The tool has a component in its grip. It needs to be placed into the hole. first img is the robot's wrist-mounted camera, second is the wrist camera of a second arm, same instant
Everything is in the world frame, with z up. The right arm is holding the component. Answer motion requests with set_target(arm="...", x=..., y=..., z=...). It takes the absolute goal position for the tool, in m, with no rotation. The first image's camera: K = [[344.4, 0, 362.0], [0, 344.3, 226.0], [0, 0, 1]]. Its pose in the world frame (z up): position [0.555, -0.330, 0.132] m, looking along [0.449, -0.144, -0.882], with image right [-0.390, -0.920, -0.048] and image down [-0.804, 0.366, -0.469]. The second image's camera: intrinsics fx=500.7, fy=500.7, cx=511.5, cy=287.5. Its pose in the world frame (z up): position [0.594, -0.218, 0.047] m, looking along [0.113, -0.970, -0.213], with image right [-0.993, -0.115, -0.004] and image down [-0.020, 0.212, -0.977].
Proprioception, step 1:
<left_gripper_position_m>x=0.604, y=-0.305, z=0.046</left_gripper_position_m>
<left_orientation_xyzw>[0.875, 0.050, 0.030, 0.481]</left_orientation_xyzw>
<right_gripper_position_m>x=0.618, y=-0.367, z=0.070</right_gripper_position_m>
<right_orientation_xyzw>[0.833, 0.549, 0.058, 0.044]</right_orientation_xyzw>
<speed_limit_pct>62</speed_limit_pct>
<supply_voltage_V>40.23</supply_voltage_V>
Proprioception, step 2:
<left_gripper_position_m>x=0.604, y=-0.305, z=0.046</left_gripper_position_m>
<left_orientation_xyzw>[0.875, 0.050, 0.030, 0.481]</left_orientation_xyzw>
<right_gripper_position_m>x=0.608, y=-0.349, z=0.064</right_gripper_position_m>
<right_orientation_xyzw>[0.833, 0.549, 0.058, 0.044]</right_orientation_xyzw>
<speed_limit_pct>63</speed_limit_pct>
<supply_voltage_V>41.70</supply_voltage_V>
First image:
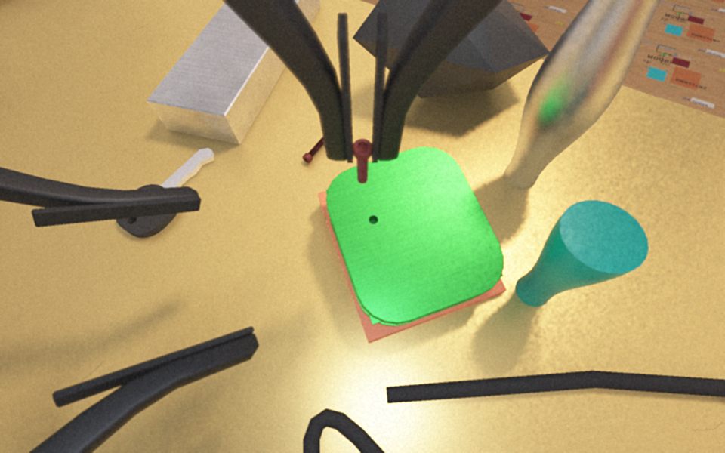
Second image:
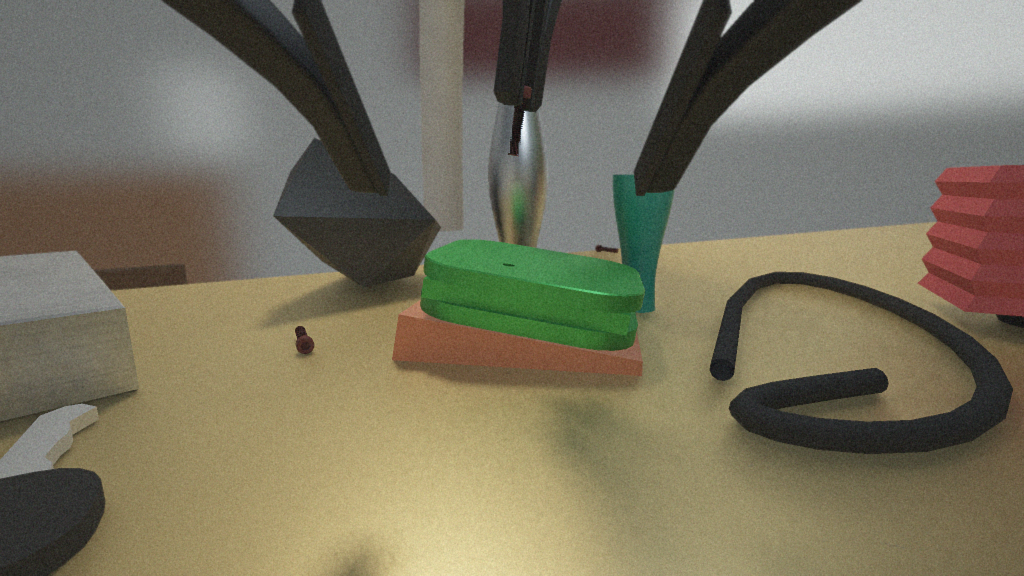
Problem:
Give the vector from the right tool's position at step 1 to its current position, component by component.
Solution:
x=-0.010, y=0.018, z=-0.006

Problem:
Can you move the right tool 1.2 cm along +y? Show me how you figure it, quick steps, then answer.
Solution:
Now at x=0.608, y=-0.349, z=0.064
Move by x=0.000, y=0.012, z=0.000
x: 0.608 + 0.000 = 0.608
y: -0.349 + 0.012 = -0.337
z: 0.064 + 0.000 = 0.064
So: set_target(arm="right", x=0.608, y=-0.337, z=0.064)
